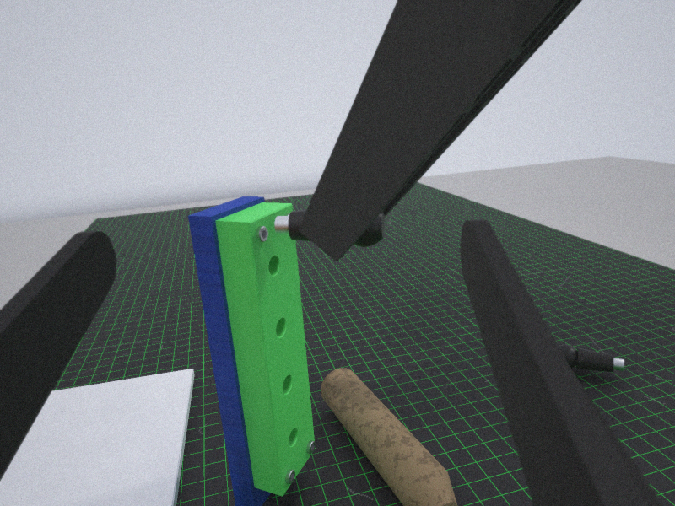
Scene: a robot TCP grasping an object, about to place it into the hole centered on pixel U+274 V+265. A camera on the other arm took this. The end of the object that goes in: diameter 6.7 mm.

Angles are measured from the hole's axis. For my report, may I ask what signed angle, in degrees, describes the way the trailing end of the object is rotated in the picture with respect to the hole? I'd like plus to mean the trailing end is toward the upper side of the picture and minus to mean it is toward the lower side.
+3.8°
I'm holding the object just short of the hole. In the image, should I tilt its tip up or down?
Up
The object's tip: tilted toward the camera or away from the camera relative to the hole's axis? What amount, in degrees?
11.4° toward
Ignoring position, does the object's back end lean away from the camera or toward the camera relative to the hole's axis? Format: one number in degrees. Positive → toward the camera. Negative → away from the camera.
-11.4
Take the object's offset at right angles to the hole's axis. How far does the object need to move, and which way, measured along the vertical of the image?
14.3 mm toward the bottom
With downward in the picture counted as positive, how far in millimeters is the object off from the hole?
-14.3 mm
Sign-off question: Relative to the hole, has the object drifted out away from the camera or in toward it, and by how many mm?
In toward the camera, 9.1 mm
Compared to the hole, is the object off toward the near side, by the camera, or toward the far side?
Toward the near side, 9.1 mm.
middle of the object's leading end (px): (277, 225)
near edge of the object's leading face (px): (274, 224)
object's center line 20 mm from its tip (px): (334, 225)
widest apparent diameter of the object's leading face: 19 px
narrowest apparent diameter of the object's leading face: 7 px
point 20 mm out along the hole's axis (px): (323, 270)
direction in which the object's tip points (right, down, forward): [-0.98, -0.01, 0.22]
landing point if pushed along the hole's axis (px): (263, 224)
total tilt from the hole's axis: 12.0°
